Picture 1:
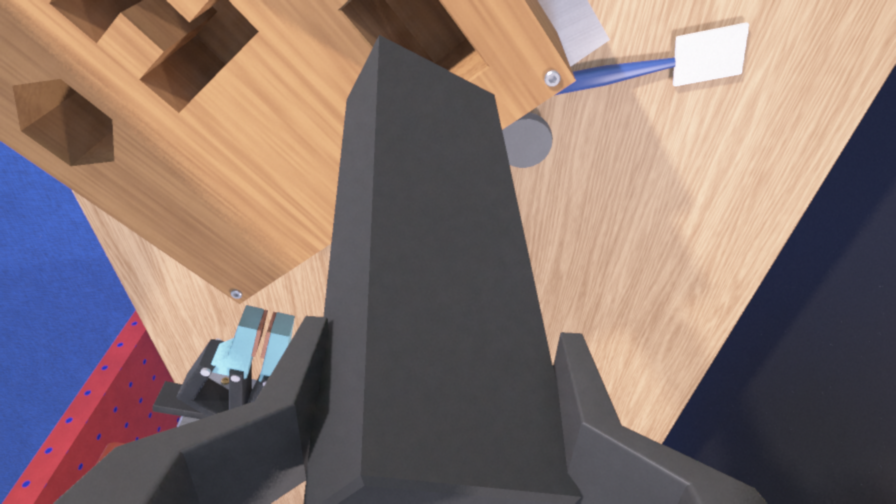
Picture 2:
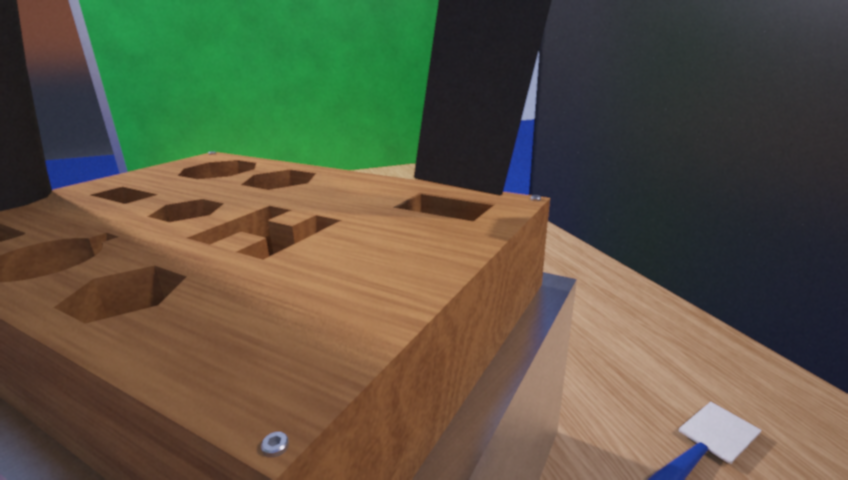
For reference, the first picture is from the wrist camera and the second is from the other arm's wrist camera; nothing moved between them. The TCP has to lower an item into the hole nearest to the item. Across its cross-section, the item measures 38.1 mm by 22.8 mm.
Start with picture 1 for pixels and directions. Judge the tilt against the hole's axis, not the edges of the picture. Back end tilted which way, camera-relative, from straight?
Away from the camera.

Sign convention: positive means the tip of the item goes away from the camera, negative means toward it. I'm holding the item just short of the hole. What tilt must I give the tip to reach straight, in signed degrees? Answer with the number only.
8.1

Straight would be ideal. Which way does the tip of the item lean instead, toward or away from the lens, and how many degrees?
Toward the lens, 8.1°

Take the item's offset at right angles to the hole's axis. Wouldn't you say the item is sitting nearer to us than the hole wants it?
No

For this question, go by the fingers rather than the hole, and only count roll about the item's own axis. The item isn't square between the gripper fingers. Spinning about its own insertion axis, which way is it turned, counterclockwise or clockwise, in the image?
clockwise

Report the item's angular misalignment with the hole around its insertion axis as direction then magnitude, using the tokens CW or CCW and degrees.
CCW 20.7

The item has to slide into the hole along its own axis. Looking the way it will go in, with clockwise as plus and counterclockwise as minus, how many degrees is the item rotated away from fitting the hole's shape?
-20.7°

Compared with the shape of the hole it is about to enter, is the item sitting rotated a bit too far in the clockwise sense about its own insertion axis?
No

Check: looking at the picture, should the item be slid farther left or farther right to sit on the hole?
Farther left

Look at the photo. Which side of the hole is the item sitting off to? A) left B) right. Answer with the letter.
B

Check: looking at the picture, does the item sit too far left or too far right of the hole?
Too far right

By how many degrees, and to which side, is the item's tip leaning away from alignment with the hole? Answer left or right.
8.5 degrees, left

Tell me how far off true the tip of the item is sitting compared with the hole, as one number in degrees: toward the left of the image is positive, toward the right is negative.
8.5°
